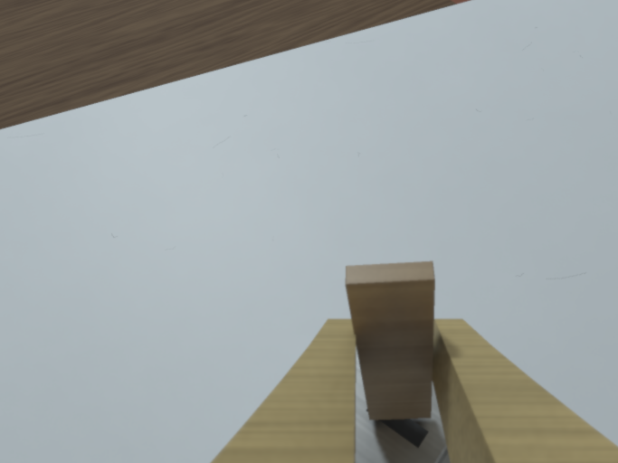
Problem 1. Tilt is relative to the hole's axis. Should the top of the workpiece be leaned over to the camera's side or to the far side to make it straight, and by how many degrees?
To the camera's side, 3 degrees.
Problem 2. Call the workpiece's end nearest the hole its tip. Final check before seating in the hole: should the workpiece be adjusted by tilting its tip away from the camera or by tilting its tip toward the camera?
It should be adjusted by tilting its tip 3° away from the camera.
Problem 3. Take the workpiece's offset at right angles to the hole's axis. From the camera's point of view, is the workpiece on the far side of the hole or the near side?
The far side
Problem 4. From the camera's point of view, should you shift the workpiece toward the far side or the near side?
The near side
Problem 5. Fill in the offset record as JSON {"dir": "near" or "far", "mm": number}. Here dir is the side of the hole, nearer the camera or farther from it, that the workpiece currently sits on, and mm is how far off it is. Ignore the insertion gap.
{"dir": "far", "mm": 1.5}
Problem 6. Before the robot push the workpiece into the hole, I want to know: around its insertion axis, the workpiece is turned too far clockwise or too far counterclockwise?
Too far counterclockwise
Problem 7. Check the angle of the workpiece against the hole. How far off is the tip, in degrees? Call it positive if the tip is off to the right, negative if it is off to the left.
+6°
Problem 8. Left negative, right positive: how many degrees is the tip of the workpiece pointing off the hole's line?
6°
